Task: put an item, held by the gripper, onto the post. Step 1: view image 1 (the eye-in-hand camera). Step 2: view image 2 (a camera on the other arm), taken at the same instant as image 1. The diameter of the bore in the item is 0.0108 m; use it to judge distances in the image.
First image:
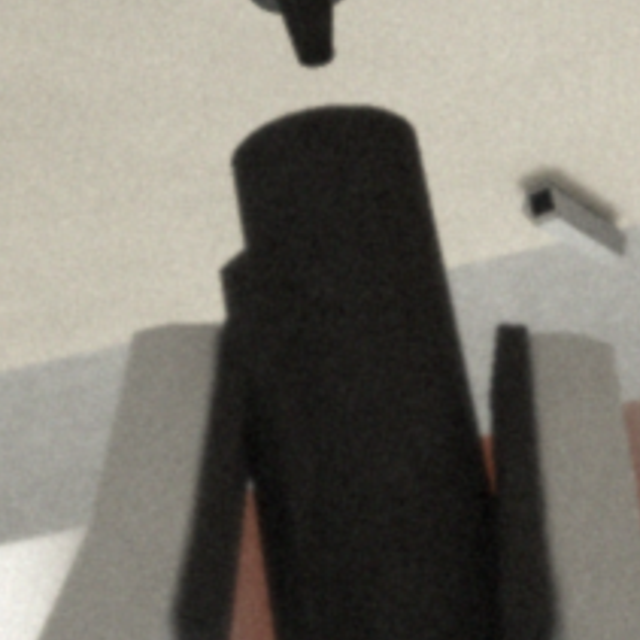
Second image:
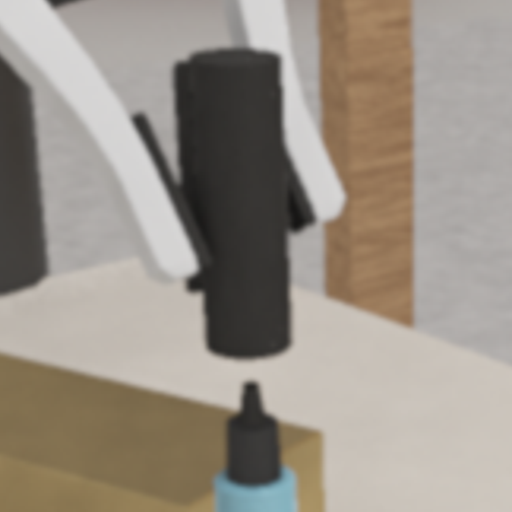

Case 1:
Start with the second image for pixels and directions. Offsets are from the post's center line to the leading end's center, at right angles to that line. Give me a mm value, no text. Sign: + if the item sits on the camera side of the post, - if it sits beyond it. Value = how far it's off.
1
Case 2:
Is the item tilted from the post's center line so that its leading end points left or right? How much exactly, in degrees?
0°
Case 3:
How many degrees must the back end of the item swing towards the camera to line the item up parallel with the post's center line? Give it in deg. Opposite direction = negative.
0
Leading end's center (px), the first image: (324, 148)
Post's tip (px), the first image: (316, 58)
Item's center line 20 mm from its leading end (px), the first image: (372, 404)
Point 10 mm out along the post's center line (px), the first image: (338, 177)
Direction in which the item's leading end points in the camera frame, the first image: [-0.21, -0.92, 0.34]
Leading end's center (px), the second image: (249, 346)
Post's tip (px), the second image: (250, 383)
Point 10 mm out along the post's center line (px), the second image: (248, 325)
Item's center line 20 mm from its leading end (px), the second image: (243, 224)
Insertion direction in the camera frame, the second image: [-0.04, 0.92, 0.38]
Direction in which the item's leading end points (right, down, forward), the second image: [-0.03, 0.92, 0.38]
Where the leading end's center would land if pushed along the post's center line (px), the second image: (251, 386)
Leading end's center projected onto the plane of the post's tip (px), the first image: (309, 67)
